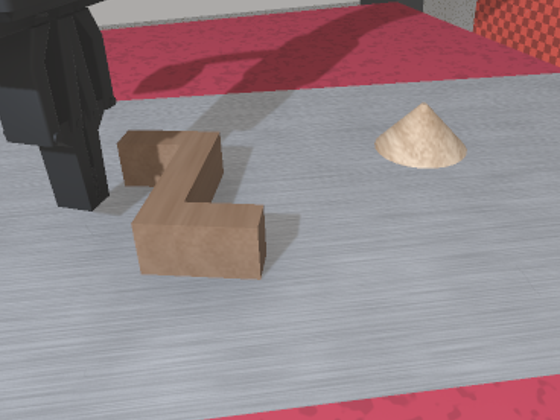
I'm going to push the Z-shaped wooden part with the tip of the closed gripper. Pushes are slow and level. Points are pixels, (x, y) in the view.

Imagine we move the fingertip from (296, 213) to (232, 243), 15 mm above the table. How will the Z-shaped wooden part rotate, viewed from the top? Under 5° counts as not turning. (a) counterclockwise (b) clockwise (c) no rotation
b
